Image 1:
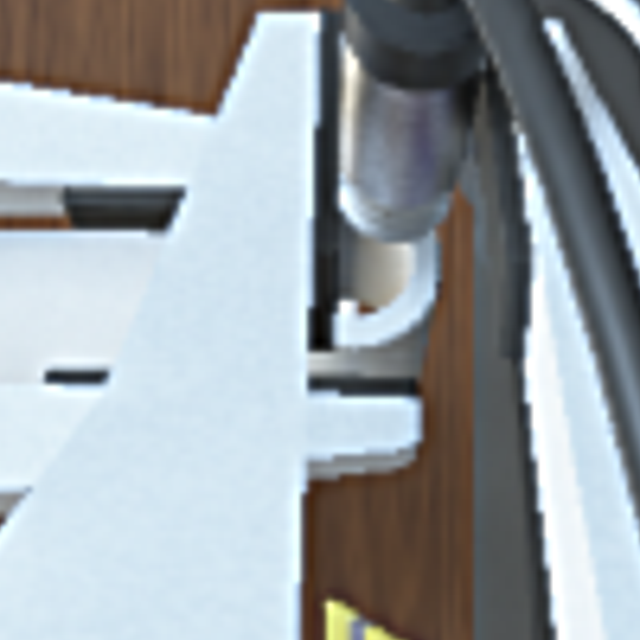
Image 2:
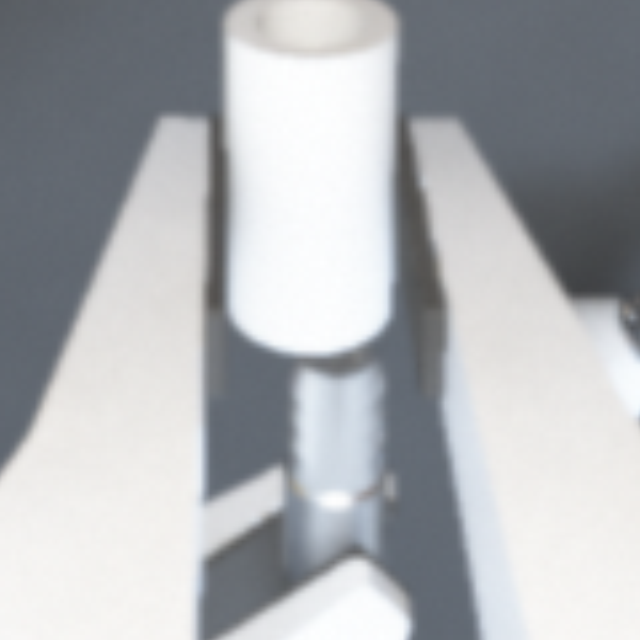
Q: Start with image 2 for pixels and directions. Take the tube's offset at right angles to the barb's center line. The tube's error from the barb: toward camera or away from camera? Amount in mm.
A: Toward camera, 3.2 mm.
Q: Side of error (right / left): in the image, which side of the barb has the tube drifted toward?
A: Left
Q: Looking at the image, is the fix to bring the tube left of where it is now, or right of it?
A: The fix is to bring it right.
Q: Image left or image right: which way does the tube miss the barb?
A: Image left
